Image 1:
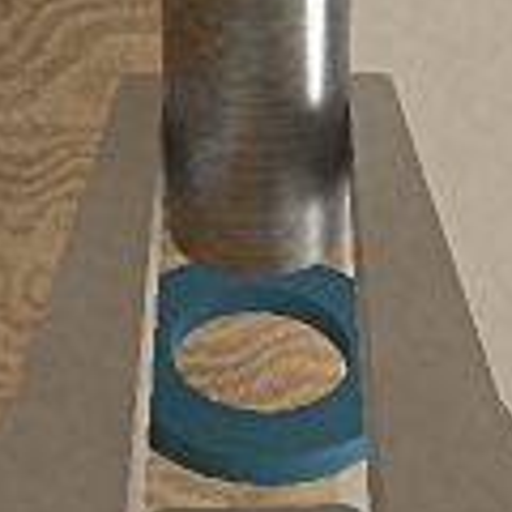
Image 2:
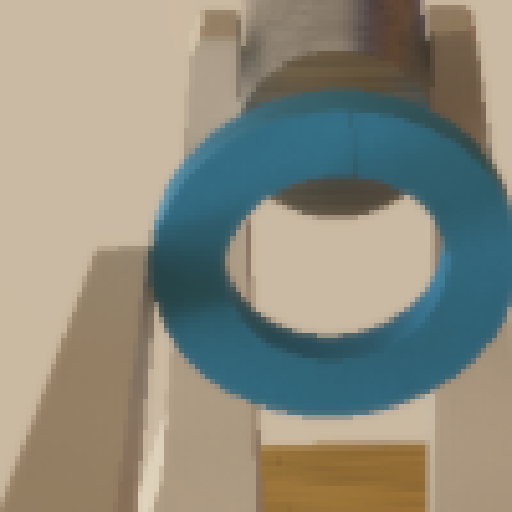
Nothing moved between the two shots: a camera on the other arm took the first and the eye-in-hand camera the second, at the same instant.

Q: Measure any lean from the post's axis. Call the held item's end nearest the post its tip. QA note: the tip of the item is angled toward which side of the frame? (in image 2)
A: Left
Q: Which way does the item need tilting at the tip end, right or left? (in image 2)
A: Right
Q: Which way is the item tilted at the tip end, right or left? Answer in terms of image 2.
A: Left
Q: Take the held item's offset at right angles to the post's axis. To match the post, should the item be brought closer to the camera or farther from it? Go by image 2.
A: Closer
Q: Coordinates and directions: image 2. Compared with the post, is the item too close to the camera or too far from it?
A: Too far
